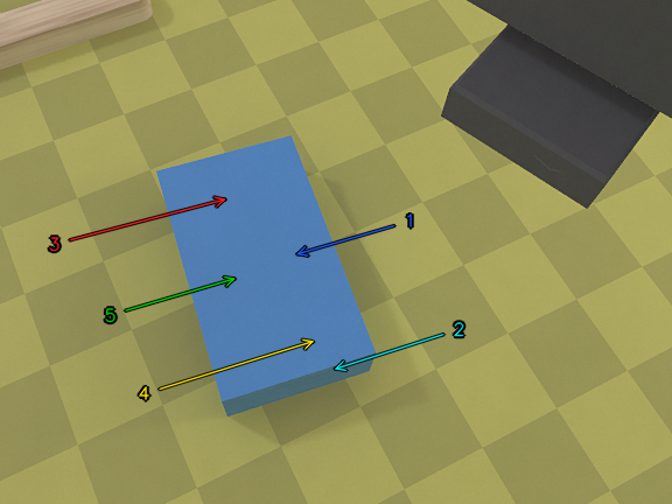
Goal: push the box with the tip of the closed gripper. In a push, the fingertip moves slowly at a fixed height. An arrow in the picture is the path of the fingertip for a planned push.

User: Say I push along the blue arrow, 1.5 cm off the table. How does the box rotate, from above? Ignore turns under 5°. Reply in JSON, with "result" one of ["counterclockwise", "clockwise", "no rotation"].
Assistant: {"result": "no rotation"}
